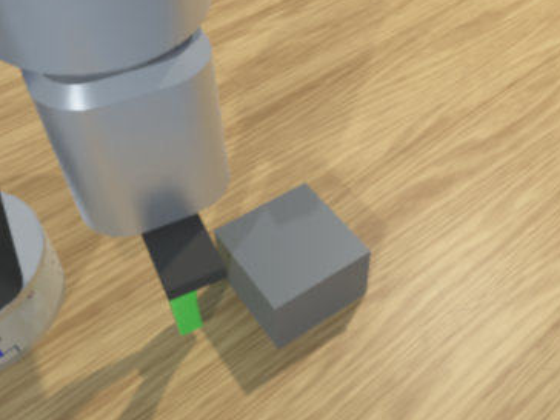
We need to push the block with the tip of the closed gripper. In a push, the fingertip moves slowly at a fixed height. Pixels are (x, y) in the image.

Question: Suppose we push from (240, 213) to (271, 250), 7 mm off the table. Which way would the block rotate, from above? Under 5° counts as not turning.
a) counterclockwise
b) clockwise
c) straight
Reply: c
